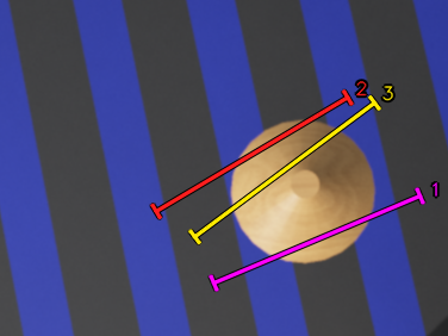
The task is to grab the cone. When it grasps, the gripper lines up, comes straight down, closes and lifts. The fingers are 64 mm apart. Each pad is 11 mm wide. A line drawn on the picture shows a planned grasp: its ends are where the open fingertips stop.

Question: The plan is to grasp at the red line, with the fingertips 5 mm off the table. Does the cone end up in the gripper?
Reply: No
